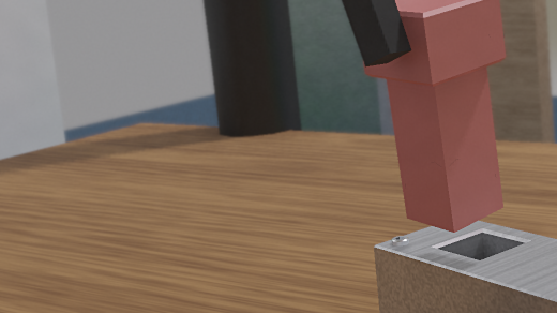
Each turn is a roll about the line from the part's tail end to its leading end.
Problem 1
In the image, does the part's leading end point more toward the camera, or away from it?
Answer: away
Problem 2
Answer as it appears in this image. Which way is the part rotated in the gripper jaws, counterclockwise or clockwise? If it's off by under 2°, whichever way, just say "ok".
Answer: clockwise
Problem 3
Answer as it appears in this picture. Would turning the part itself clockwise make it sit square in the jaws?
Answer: no
